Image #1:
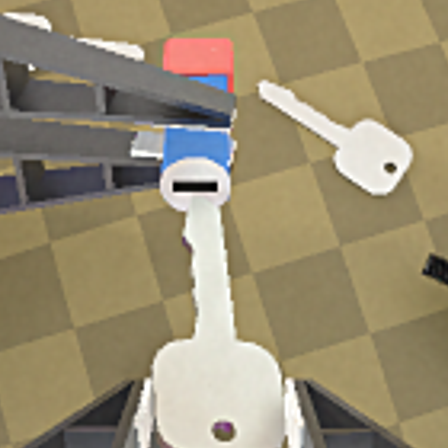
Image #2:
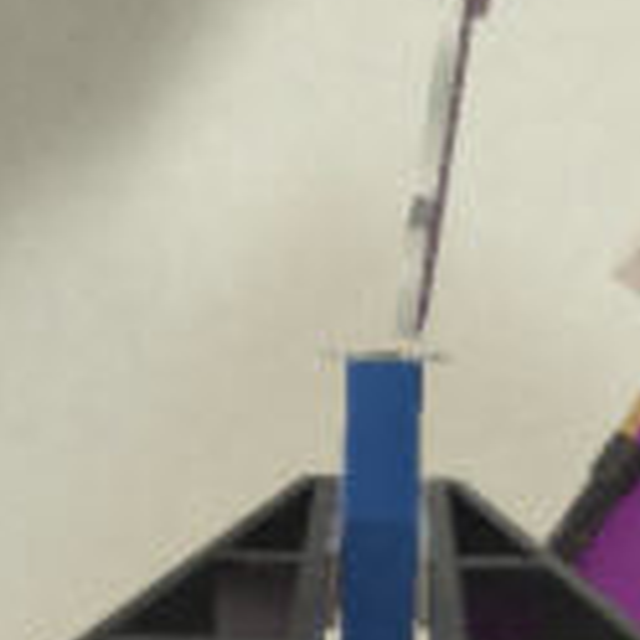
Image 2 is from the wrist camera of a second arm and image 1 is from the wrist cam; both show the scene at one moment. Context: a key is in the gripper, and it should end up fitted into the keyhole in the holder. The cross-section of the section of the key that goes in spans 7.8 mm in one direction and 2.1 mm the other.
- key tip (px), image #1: [197, 200]
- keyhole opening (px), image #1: [195, 186]
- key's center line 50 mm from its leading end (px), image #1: [221, 430]
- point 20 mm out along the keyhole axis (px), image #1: [193, 256]
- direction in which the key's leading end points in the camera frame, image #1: [-0.06, -0.82, 0.57]
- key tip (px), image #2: [406, 336]
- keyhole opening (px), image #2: [384, 355]
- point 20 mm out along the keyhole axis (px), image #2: [389, 147]
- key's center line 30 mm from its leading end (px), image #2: [453, 36]
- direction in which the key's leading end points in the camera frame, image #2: [-0.16, 0.99, 0.01]
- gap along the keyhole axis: 1.9 mm
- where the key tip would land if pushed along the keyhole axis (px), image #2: [405, 356]
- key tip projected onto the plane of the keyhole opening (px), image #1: [197, 194]
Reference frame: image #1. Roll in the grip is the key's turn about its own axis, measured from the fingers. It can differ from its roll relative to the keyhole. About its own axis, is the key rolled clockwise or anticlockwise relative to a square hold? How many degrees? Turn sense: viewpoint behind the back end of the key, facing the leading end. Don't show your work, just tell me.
clockwise, 11.3°
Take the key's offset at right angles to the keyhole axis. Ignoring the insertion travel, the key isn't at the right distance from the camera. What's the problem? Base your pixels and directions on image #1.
It's too far from the camera.
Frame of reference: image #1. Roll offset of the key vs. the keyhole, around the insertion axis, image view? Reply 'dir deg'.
cw 11.0
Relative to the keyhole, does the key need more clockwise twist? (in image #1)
No.
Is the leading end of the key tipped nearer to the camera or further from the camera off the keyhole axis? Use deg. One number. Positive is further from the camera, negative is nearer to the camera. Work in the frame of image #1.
-7.7
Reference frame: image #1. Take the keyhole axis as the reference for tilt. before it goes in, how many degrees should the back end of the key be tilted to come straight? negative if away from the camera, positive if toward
+7.7°
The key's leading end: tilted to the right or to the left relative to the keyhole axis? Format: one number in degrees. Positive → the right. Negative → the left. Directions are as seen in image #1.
-5.7
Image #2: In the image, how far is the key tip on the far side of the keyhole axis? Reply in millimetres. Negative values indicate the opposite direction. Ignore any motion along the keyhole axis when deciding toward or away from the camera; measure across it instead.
0.4
